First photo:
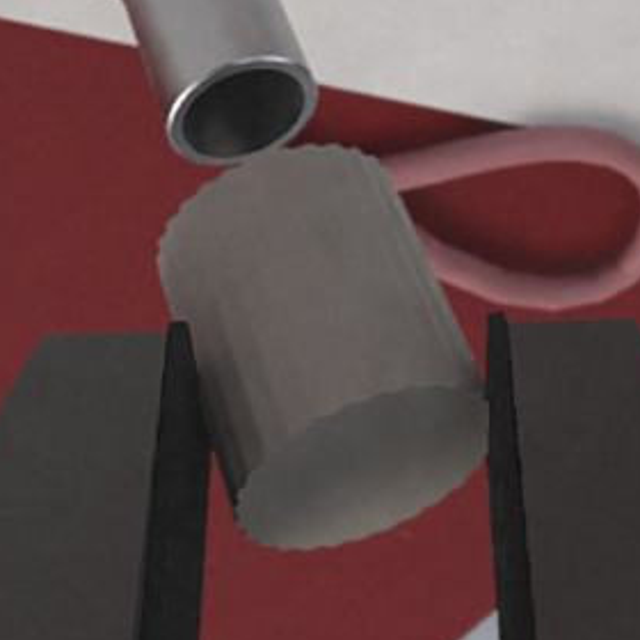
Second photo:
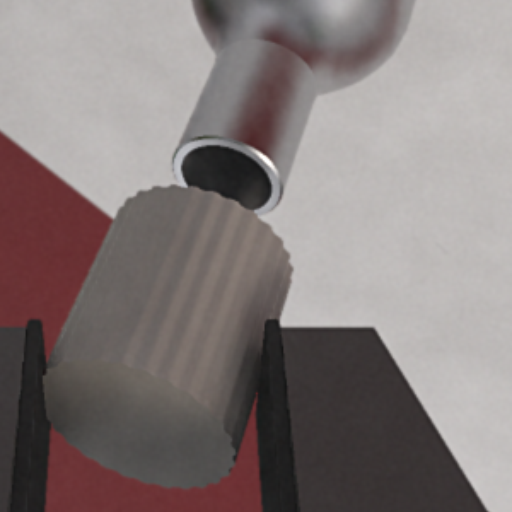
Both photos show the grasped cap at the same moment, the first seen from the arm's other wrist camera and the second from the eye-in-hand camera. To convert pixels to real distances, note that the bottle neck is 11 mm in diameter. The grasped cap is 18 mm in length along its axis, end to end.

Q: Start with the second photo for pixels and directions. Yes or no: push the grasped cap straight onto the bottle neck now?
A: No. Shift the grasped cap 1.0 mm away from the camera. Then push it straight on.

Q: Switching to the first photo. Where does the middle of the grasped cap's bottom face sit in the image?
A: [278, 228]

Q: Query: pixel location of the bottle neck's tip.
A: [244, 114]

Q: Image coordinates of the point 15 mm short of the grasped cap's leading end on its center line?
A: [352, 426]

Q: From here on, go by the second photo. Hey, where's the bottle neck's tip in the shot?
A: [226, 179]

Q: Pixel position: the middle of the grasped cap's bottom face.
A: [202, 250]

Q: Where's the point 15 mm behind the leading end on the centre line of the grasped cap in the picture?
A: [146, 394]

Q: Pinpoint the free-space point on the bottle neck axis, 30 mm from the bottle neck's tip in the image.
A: [115, 462]

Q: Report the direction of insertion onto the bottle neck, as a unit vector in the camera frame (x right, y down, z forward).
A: [0.33, -0.61, 0.72]

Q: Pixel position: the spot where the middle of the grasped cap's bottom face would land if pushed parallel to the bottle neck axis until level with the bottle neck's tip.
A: [231, 174]

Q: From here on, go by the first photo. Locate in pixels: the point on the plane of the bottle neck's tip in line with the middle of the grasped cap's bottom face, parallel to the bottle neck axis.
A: [238, 124]
